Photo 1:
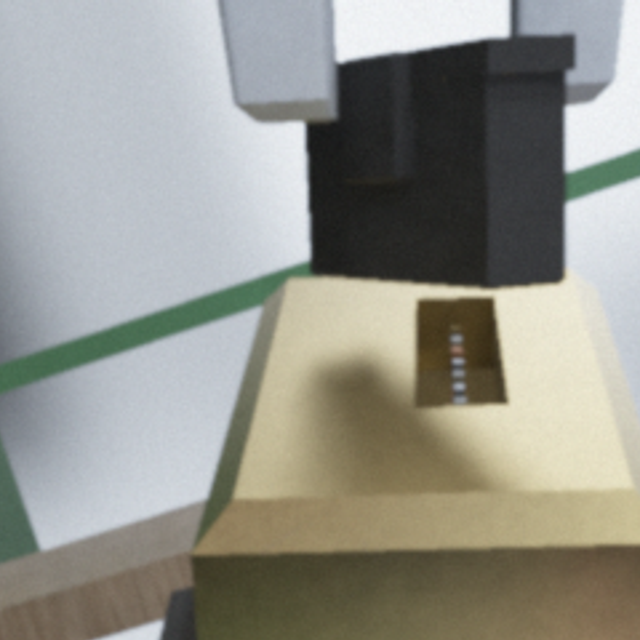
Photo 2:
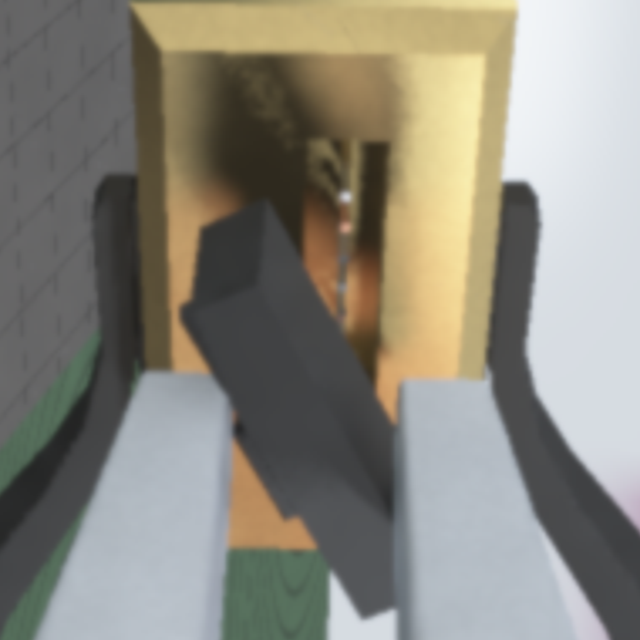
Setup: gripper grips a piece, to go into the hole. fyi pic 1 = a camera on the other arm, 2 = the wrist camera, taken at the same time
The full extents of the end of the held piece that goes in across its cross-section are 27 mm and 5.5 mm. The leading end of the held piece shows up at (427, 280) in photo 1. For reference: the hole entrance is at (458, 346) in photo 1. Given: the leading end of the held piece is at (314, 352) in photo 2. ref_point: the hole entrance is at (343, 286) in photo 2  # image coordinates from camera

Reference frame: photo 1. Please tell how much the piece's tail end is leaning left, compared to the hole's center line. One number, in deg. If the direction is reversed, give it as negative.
1
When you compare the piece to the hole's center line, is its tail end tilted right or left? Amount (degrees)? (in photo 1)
1 degree left
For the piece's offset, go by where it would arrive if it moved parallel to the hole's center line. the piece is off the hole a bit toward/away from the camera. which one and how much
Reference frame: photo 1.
toward, 2 mm
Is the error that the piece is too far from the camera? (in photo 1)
No
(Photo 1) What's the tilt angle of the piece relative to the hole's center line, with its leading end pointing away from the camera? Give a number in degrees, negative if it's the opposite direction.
-10
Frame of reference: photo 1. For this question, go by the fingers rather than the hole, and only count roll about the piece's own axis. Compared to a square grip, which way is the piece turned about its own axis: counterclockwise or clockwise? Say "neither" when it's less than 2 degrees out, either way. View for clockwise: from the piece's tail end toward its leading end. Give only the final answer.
Counterclockwise
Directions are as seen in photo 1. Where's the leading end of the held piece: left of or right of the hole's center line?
Left
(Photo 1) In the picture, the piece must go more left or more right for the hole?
More right
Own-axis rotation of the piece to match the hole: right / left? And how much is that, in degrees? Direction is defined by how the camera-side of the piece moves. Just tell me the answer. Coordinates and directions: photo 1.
27 degrees left
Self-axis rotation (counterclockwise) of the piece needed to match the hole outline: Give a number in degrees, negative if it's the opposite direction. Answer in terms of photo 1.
-27
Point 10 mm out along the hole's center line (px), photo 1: (457, 200)
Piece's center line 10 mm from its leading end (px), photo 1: (423, 124)
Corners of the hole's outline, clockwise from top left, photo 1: (415, 298), (494, 295), (509, 405), (414, 408)
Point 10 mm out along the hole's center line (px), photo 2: (344, 373)
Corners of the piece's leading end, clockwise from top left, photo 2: (199, 225), (266, 195), (422, 472), (359, 497)
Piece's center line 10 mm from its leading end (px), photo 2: (313, 426)
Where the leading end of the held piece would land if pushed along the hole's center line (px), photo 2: (315, 307)
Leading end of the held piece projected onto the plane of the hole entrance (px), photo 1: (428, 356)
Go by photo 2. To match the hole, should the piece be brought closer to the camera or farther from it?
Closer
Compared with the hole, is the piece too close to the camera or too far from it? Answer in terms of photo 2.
Too far
